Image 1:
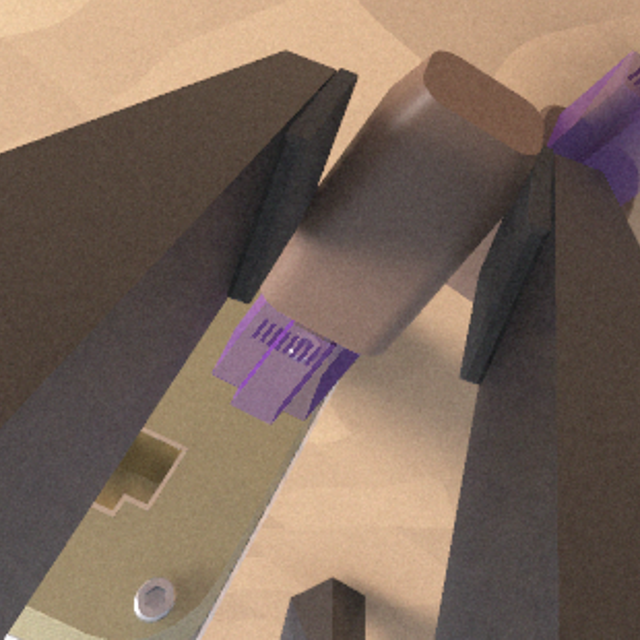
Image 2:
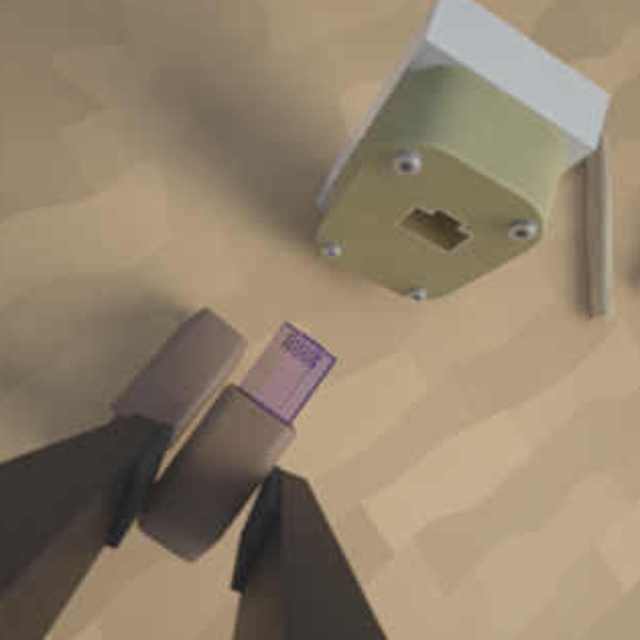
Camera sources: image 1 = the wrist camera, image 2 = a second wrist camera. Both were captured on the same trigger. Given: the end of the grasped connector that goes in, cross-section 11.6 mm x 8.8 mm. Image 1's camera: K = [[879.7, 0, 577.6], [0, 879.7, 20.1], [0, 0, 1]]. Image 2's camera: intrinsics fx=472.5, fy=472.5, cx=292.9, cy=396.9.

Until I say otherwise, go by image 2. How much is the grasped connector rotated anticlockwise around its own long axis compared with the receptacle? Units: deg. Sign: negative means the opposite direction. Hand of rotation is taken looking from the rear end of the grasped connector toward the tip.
+6
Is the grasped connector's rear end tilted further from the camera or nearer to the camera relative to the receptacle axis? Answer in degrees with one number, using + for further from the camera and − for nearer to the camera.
+12
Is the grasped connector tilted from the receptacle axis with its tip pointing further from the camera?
no
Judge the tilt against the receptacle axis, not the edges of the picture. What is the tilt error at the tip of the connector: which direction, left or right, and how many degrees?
Right, 16°
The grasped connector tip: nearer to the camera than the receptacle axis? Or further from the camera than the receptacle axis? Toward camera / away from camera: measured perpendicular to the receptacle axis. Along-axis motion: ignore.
nearer
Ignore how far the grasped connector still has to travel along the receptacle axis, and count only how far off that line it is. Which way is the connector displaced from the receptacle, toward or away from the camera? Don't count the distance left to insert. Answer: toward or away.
toward
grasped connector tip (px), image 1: (267, 376)
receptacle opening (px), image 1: (122, 456)
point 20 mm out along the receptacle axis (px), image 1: (128, 389)
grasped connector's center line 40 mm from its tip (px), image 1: (455, 140)
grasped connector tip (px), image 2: (310, 340)
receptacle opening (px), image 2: (433, 230)
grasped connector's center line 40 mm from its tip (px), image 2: (185, 514)
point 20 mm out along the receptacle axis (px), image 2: (403, 319)
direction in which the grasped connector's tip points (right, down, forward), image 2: [0.59, -0.81, -0.03]
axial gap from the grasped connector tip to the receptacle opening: 30.4 mm
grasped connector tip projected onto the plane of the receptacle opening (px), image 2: (362, 204)
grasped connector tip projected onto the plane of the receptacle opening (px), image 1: (237, 477)
